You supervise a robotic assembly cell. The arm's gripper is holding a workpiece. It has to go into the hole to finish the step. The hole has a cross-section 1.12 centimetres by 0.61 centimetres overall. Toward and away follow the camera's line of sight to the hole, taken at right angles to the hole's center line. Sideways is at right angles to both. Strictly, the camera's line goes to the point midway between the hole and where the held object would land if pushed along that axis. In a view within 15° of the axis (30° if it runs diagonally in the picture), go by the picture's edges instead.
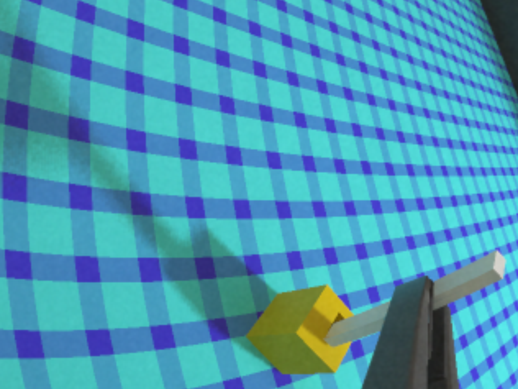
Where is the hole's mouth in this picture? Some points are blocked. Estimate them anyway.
(338, 325)
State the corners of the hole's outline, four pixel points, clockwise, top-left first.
(338, 312), (347, 321), (337, 339), (328, 330)
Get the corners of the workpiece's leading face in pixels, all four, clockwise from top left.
(333, 323), (341, 331), (332, 347), (323, 339)
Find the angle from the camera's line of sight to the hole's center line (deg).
46.8
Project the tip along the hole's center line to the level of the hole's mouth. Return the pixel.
(331, 335)
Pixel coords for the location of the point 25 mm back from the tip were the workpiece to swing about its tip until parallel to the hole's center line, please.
(380, 329)
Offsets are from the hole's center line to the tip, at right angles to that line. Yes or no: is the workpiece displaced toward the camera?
Yes
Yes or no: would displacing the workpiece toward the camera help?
No
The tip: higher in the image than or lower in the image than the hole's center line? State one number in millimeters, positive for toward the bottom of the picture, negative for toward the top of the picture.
3.8
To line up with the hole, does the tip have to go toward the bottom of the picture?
no
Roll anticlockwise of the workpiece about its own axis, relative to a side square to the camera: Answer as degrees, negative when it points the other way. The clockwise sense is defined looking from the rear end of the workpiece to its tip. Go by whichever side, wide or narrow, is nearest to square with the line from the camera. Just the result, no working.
30.9
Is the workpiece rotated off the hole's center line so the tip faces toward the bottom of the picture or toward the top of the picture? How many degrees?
9.3 degrees down
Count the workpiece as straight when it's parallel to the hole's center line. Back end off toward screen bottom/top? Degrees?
Toward screen top, 9.3°
